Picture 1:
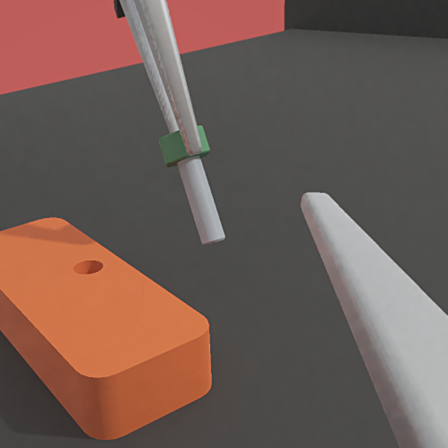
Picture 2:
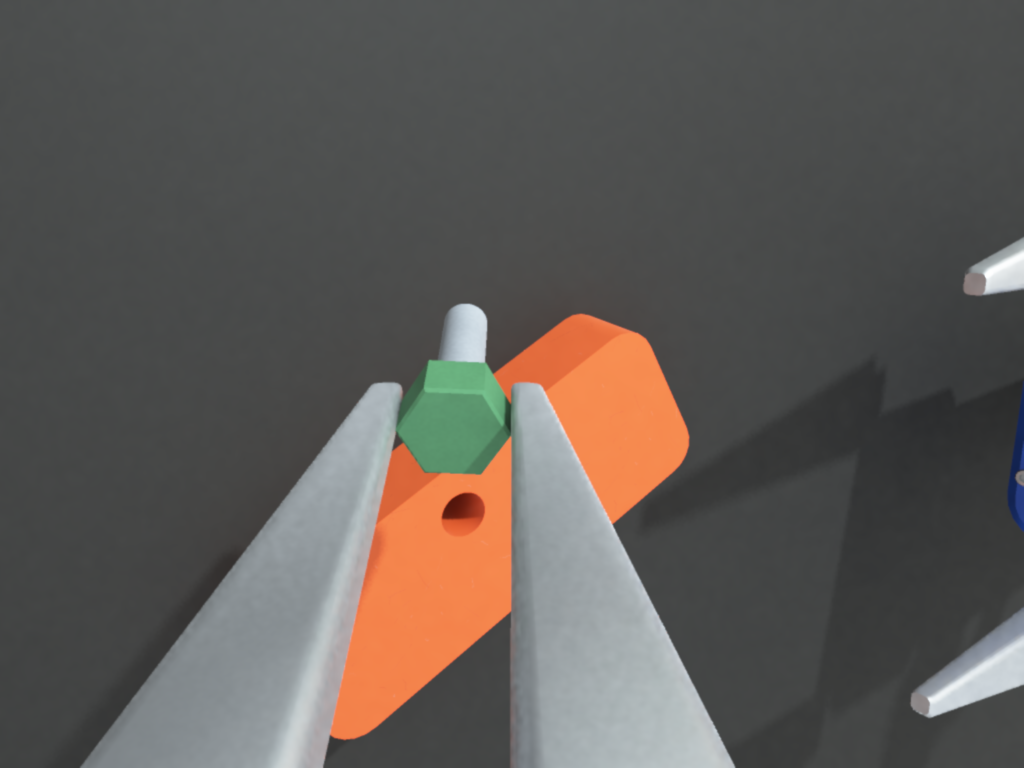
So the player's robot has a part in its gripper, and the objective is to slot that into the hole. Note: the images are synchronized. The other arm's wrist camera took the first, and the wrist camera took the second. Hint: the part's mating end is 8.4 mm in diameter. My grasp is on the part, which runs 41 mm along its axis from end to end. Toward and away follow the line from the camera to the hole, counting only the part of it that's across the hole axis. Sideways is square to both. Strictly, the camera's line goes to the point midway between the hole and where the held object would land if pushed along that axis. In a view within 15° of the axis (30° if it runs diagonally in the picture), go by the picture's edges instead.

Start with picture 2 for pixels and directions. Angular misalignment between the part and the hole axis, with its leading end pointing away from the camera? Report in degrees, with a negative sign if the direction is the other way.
14
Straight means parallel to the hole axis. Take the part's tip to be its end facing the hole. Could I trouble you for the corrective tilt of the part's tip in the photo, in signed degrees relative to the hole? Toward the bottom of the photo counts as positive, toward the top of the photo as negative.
+27°
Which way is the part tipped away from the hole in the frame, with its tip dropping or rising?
rising
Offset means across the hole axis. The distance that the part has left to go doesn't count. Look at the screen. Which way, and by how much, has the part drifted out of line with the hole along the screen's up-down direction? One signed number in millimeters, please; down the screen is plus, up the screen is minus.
-32.5 mm
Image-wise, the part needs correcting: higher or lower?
Lower
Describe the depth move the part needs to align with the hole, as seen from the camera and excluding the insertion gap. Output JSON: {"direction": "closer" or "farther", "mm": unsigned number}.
{"direction": "farther", "mm": 31.0}
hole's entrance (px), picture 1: (88, 267)
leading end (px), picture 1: (214, 242)
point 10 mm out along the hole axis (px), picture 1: (85, 241)
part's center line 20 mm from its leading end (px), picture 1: (197, 188)
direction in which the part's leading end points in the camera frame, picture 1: [0.29, 0.95, -0.12]
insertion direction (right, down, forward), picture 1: [0.08, 0.93, 0.36]
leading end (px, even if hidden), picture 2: (466, 321)
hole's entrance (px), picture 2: (463, 514)
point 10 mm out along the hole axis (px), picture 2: (483, 534)
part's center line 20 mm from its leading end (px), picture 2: (460, 370)
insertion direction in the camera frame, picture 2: [-0.48, -0.28, 0.83]
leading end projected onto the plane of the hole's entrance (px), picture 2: (456, 316)
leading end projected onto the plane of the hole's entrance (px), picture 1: (214, 254)
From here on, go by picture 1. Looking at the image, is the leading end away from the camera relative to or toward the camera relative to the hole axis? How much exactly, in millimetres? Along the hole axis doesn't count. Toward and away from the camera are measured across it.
2.3 mm away
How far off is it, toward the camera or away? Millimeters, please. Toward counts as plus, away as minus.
-2.3 mm
